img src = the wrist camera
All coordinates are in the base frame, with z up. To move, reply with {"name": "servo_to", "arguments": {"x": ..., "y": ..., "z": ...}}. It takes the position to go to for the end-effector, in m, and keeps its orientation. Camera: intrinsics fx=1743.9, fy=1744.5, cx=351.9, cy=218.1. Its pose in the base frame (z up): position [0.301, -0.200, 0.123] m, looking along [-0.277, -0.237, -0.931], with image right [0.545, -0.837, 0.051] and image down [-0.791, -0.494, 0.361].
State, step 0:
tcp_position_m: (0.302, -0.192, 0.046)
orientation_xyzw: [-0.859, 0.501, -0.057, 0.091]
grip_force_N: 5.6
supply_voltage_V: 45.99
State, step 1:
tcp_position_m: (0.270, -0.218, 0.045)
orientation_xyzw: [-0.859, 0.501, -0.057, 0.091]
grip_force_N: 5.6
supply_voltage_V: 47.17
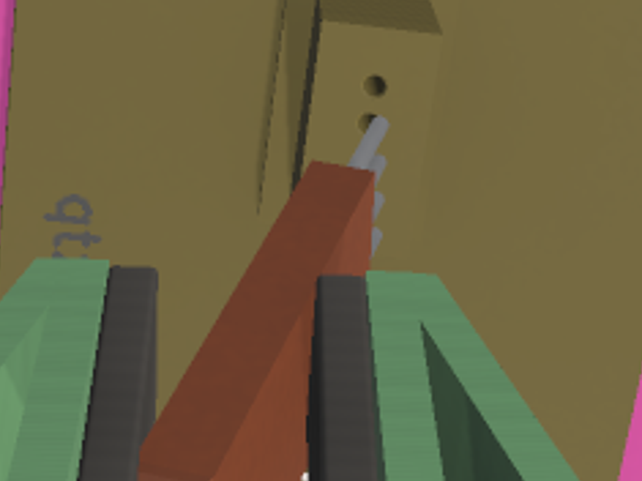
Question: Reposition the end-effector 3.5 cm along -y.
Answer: {"name": "servo_to", "arguments": {"x": 0.270, "y": -0.253, "z": 0.045}}

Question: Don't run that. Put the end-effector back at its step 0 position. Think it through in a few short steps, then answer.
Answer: Now at (0.270, -0.218, 0.045)
Move by (0.032, 0.026, 0.001)
x: 0.270 + 0.032 = 0.302
y: -0.218 + 0.026 = -0.192
z: 0.045 + 0.001 = 0.046
Answer: {"name": "servo_to", "arguments": {"x": 0.302, "y": -0.192, "z": 0.046}}
